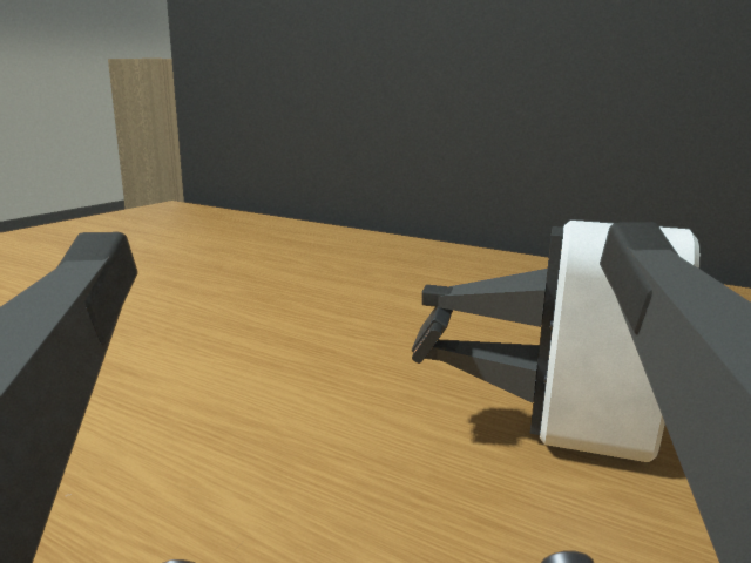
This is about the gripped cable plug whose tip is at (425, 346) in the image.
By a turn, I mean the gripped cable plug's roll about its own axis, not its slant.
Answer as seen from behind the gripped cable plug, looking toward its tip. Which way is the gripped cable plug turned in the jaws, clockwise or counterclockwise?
counterclockwise

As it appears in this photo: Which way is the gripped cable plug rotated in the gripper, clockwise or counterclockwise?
clockwise

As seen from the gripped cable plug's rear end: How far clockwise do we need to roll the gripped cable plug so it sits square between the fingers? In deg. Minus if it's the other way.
30
